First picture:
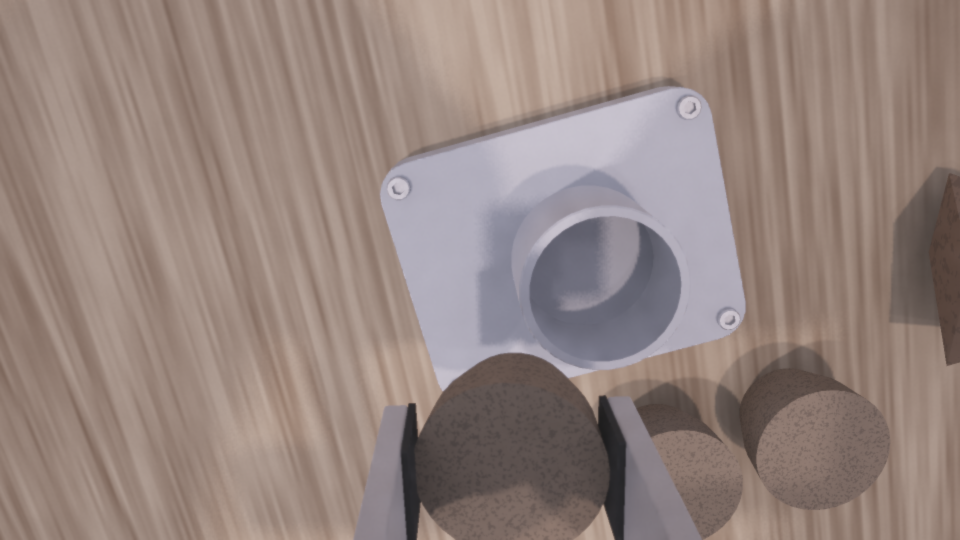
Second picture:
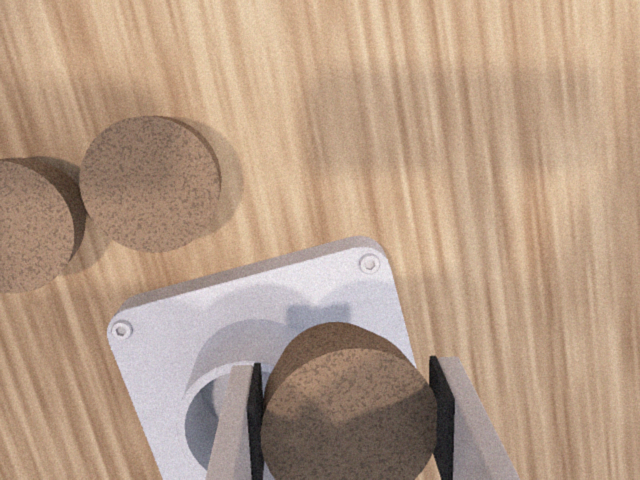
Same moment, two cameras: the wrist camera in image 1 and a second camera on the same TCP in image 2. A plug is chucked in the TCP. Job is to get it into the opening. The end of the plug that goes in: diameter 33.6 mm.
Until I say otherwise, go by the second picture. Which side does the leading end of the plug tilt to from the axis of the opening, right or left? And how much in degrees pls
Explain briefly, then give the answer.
Leading end at (332, 374)
20 mm back along its center line: (347, 420)
If it were straight, that would be at (336, 421)
The difference has a component of 10.9 px right
At about 4.93 px/mm, that's 10.9 / 4.93 = 2.2 mm
Its tail end leans asin(2.2 / 20) = 6° that way, so its leading end points left
So: Left, 6°
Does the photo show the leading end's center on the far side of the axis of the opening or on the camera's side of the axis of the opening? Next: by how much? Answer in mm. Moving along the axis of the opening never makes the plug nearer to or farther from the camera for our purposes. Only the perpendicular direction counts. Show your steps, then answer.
The second picture: leading end at (332, 374), opening at (250, 429)
The first picture: leading end at (515, 409), opening at (605, 291)
Let g be the gap along the axis, d the offset away from the second picture's camera, and s the offset to the right in the second picture
s ≈ 19.5 mm
In the second picture it looks -14.3 mm out along the axis: 0.53 g + 0.84 d - 0.09 s = -14.3
In the first picture it looks 11.5 mm out along the axis: 0.35 g - 0.76 d - 0.55 s = 11.5
Solving: g = 13.1 mm, d = -23.2 mm
So: Camera's side, 23.2 mm
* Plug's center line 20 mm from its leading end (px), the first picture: (511, 459)
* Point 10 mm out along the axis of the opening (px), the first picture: (614, 305)
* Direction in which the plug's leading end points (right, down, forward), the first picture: [0.09, -0.28, 0.96]
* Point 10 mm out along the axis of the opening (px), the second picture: (247, 451)
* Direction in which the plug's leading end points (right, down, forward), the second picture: [-0.13, -0.26, 0.96]
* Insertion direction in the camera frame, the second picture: [-0.02, -0.27, 0.96]
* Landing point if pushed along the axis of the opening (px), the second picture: (330, 350)
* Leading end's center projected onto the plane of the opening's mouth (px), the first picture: (511, 383)
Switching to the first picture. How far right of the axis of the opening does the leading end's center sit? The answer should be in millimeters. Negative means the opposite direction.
-26.9
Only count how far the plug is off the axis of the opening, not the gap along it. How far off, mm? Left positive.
26.9 mm
